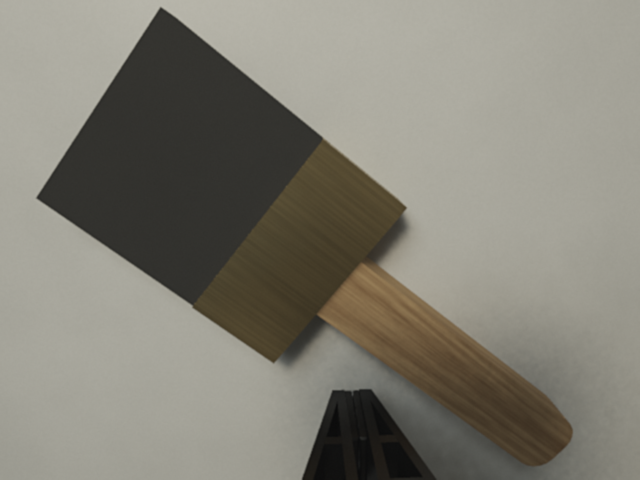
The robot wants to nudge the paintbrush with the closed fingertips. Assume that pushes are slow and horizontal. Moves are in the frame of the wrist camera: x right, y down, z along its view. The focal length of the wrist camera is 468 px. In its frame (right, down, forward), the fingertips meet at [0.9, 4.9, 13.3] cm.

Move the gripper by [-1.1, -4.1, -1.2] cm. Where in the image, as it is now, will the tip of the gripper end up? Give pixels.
[311, 272]

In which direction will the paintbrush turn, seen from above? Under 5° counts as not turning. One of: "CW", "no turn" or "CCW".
no turn

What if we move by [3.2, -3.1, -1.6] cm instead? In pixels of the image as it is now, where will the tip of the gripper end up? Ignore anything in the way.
[484, 309]
